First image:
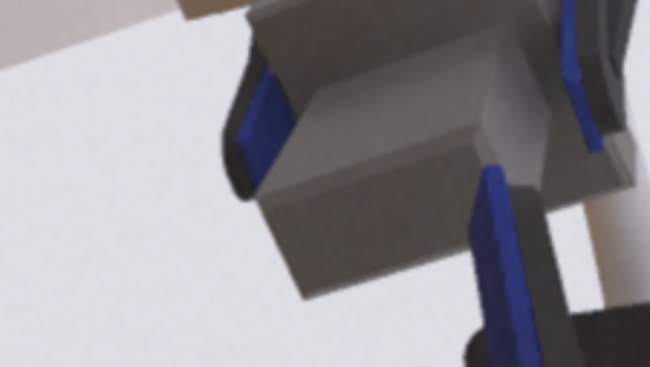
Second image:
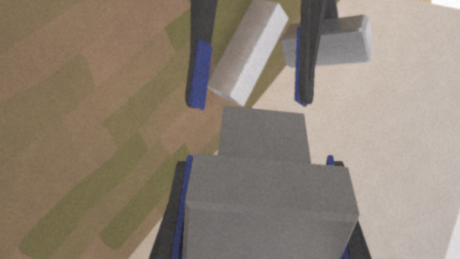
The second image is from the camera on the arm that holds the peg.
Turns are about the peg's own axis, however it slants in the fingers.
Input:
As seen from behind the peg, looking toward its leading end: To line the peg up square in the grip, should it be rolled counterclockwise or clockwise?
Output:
counterclockwise

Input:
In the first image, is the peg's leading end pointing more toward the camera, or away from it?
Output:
toward
